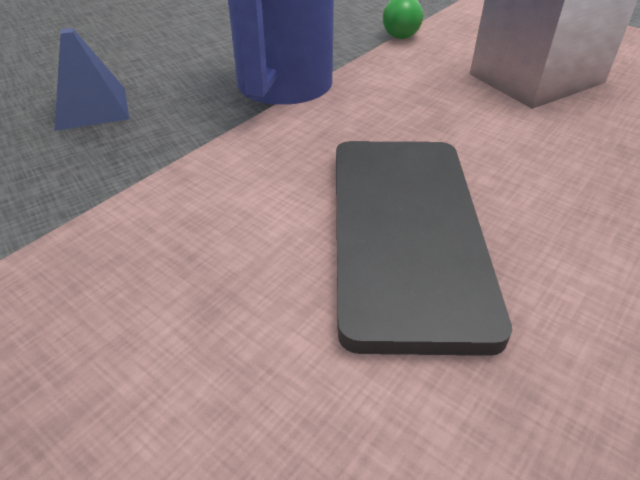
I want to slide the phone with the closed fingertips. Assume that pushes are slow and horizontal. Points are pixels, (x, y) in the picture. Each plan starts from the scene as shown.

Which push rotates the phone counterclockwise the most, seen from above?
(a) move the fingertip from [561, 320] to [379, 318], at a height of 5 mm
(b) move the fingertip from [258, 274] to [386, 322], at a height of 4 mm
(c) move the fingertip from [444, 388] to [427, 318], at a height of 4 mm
(b)
